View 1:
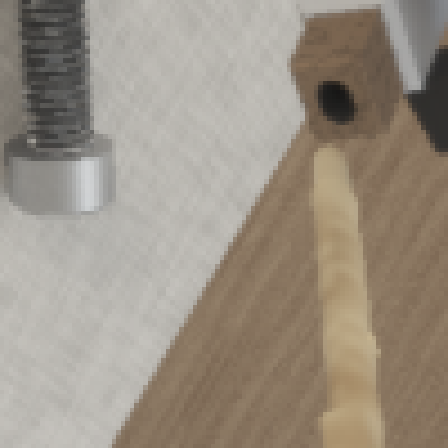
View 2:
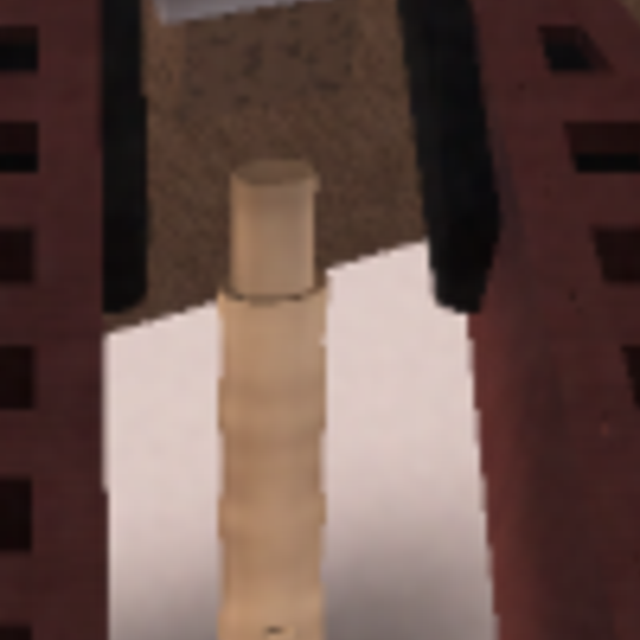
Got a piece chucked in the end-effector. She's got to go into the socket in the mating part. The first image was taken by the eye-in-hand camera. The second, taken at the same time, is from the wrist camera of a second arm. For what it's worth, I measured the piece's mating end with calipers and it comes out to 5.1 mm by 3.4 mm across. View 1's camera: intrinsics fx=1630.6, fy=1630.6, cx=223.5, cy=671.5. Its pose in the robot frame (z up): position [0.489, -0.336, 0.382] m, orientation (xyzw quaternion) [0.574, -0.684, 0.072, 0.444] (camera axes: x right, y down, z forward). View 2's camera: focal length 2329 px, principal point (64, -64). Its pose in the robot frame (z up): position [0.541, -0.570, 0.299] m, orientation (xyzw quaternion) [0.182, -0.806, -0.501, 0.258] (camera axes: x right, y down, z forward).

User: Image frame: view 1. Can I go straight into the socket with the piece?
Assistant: No. Swing the piece's back end 14° to the left and 15° further from the camera, pivoting on its tip. Twist it 2° clockwise, as seen from its back end. Move the piece 2 mm to the left and 1 mm nearer to the camera. Then push it straight in.
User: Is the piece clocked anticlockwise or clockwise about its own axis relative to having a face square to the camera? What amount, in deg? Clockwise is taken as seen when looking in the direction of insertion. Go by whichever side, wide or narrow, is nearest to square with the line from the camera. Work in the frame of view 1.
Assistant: Hard to tell from this view: somewhere between 5° clockwise and 23° anticlockwise. A closer look or another angle would help.
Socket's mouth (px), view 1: (336, 102)
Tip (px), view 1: (331, 166)
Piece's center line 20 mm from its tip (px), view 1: (341, 273)
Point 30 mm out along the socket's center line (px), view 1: (259, 293)
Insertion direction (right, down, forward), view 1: [0.29, -0.81, 0.50]
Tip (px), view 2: (274, 171)
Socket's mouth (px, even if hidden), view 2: (245, 61)
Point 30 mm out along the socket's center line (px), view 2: (232, 373)
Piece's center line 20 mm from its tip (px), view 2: (272, 448)
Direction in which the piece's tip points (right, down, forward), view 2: [-0.03, -0.93, -0.37]
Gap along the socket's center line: 9 mm
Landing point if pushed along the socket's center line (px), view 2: (279, 71)
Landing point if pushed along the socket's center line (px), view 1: (352, 114)
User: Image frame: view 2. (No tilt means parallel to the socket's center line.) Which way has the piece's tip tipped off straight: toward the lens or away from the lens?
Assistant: Away from the lens, by 20°.
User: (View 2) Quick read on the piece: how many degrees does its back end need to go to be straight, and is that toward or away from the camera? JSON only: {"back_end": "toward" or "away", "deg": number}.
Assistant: {"back_end": "away", "deg": 20}
